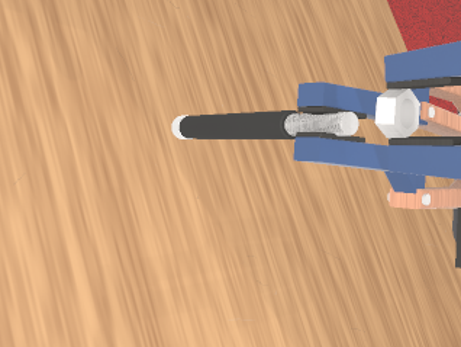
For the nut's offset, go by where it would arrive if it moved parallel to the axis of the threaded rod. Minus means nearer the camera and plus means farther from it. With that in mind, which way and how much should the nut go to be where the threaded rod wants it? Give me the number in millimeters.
+3.0 mm
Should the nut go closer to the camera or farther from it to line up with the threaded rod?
Farther
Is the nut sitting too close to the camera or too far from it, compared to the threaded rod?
Too close
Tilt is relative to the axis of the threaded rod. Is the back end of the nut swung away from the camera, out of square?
Yes
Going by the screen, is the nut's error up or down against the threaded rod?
The error is up on the screen.
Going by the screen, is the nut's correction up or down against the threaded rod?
The correction is down on the screen.
